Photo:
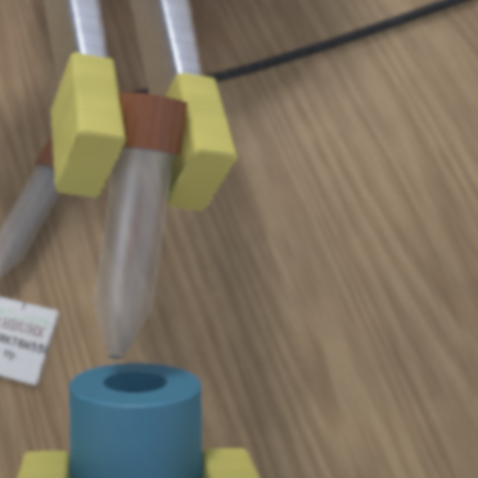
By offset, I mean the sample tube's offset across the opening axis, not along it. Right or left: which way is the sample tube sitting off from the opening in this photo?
left
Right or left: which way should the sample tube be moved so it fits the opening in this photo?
right
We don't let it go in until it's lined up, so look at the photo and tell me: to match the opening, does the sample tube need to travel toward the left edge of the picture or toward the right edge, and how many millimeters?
Toward the right edge, 3.8 mm
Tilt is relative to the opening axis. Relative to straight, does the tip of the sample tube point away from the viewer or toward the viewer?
toward
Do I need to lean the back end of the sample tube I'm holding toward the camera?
Yes.
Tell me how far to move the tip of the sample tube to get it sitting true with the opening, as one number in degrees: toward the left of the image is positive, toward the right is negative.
-9°
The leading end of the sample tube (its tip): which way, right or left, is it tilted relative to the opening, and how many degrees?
Left, 9°
